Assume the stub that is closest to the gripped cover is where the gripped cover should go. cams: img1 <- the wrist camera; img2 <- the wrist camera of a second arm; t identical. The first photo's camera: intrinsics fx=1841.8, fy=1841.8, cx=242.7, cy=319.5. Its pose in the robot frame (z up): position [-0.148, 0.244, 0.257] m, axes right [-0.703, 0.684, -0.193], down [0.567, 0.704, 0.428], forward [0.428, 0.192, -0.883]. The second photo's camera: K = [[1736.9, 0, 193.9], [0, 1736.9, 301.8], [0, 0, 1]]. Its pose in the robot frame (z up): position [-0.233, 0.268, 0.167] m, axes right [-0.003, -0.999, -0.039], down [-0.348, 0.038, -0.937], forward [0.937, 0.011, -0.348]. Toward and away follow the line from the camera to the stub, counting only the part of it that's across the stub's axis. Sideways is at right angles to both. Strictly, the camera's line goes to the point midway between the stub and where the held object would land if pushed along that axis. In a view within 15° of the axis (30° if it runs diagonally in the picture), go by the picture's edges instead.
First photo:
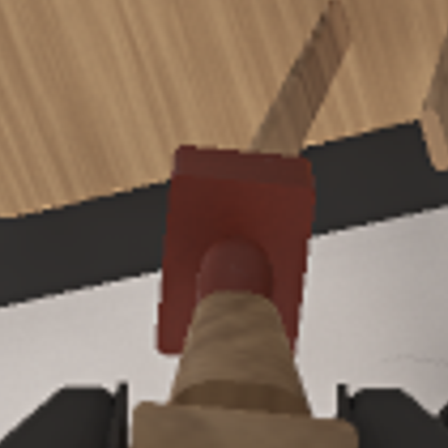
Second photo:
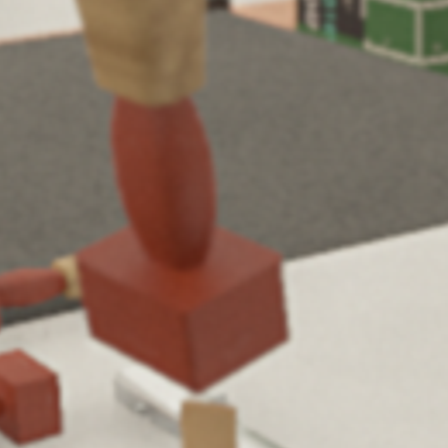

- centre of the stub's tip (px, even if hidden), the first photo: (257, 182)
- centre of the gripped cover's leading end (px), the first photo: (234, 237)
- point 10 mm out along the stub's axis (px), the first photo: (236, 223)
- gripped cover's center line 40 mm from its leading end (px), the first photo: (233, 425)
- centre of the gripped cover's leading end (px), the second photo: (188, 339)
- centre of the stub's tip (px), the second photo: (208, 405)
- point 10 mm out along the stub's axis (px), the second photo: (204, 305)
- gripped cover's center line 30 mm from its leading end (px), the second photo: (145, 46)
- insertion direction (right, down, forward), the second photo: [0.04, 0.94, 0.35]
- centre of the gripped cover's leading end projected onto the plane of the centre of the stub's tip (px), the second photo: (191, 392)
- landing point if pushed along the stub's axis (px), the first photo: (245, 214)
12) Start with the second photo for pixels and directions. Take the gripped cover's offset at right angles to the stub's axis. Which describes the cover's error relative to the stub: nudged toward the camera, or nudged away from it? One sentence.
It's nudged away from the camera.
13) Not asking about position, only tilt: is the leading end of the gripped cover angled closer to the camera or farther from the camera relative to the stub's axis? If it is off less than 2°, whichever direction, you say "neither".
farther
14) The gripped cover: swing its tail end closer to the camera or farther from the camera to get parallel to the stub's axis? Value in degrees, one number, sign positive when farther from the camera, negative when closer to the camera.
+10.9
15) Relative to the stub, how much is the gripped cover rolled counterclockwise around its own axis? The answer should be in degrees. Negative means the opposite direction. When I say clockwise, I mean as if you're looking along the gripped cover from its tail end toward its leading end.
-23.8
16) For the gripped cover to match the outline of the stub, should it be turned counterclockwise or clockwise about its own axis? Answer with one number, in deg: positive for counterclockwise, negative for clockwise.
+23.8
